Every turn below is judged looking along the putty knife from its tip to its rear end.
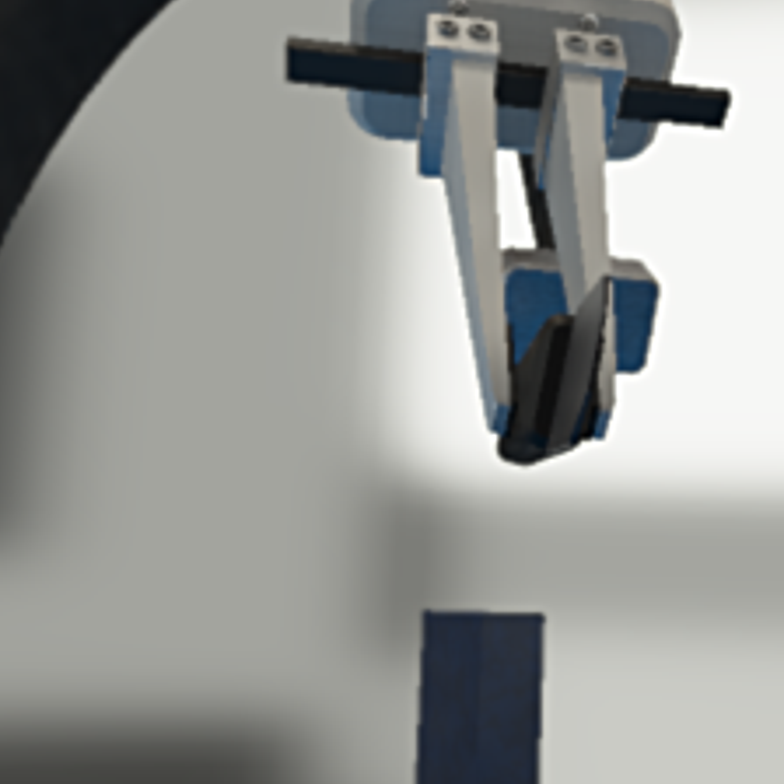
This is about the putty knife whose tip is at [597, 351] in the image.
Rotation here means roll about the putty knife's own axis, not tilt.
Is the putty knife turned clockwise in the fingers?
Yes
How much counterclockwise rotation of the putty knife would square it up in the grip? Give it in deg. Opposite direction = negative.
9
